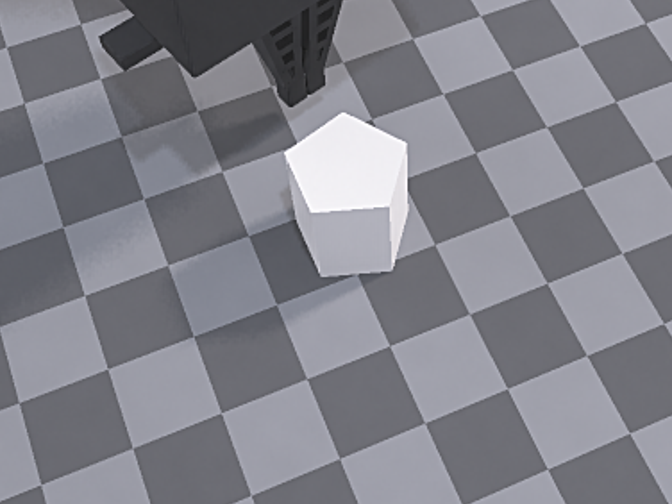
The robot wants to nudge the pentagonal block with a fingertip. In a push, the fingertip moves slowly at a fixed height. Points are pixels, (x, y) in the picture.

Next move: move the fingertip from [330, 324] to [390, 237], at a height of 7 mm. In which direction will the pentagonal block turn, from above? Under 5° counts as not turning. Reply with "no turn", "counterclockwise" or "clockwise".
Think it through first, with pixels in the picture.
In the picture, it goes mostly up.
The center of mass is at [350, 199]. Projected to the push's height, it's at [352, 221].
The push's line passes right of the center of mass.
Pushing up, right of the center of mass, turns it counterclockwise.
Answer: counterclockwise
